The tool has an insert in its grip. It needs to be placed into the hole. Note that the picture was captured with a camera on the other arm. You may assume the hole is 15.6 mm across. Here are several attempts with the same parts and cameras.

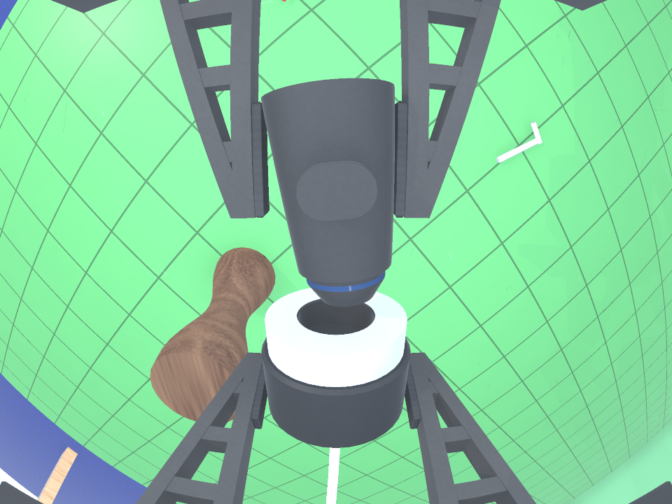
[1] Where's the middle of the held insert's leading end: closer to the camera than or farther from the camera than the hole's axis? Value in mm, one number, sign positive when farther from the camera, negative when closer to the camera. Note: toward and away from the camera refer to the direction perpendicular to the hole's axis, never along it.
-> -4

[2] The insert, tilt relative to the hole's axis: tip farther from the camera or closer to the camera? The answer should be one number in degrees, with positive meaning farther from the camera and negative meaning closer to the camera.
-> 0
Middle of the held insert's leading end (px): (347, 294)

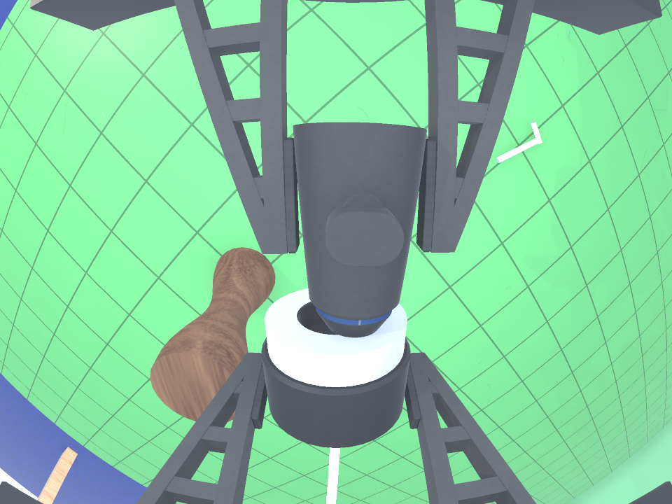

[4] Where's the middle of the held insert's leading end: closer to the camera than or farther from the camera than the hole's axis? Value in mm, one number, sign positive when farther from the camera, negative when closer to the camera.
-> -4

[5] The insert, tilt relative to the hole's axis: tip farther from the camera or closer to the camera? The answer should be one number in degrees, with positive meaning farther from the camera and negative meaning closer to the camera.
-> 0
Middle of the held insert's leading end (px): (353, 324)
